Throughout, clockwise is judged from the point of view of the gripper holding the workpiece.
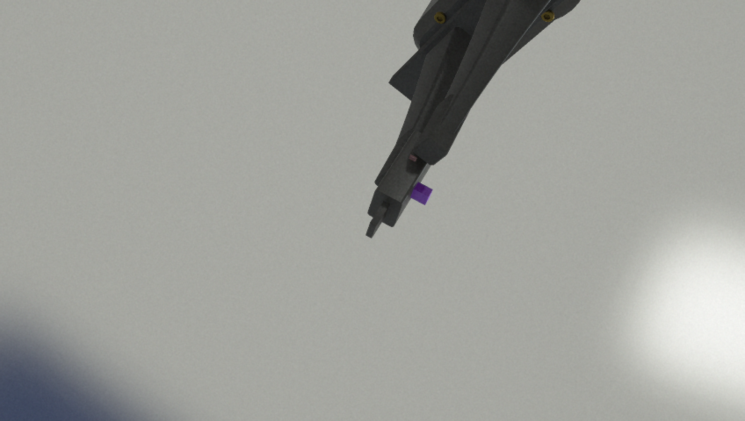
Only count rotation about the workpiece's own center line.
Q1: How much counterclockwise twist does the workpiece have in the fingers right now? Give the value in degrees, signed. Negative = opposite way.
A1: -20
